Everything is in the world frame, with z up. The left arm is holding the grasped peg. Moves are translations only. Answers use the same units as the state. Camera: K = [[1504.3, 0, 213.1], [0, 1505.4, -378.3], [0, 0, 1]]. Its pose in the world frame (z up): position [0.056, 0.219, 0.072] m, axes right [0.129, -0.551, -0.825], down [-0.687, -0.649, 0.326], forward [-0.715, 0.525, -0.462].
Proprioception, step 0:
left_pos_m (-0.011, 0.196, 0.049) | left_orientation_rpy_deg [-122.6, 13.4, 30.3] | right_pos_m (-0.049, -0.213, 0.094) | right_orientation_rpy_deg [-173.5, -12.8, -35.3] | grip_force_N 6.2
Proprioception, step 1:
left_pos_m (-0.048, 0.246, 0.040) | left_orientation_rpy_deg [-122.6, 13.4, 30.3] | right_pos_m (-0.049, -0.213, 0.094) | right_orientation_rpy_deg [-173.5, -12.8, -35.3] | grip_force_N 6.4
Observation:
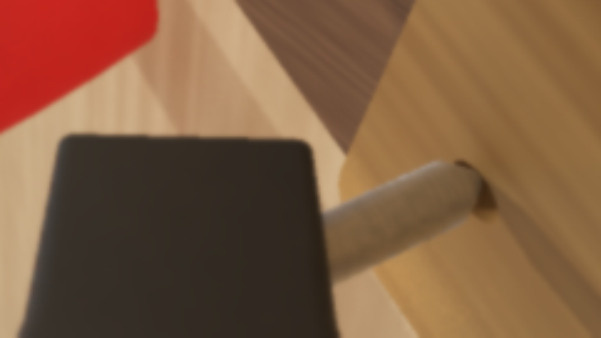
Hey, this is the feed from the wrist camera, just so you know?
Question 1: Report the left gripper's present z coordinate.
0.040

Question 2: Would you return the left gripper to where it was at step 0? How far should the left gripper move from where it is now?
(0.037, -0.050, 0.009)
